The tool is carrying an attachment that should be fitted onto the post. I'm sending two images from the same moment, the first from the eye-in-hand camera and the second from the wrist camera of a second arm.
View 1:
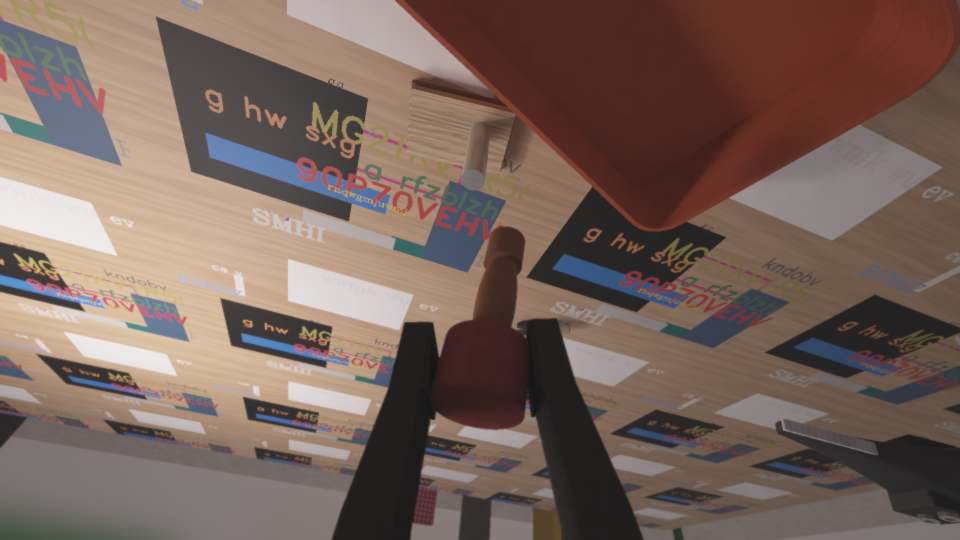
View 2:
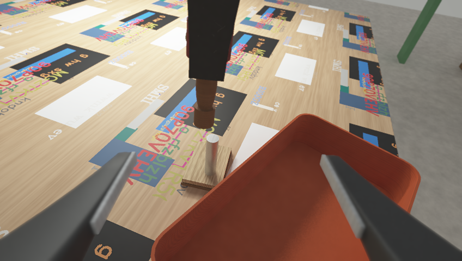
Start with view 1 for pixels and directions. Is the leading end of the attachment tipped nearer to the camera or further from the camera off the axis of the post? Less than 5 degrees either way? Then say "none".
none
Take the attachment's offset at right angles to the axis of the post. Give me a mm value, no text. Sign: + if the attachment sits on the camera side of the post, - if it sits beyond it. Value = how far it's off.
-7.8
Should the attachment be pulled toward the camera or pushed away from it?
pulled
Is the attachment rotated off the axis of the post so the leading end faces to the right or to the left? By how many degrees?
5 degrees right
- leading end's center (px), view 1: (507, 240)
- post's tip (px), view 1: (473, 180)
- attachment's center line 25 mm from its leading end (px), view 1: (500, 277)
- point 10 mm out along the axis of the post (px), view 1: (471, 191)
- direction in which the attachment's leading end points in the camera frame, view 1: [0.17, -0.71, 0.68]
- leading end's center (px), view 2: (203, 123)
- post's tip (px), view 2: (212, 138)
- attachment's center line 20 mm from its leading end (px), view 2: (205, 103)
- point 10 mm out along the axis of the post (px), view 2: (213, 130)
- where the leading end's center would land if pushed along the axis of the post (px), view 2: (202, 151)
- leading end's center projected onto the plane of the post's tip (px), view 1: (509, 195)
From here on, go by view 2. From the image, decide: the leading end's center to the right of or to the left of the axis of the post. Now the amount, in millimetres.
9.2 mm left
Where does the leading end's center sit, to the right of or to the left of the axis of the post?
left
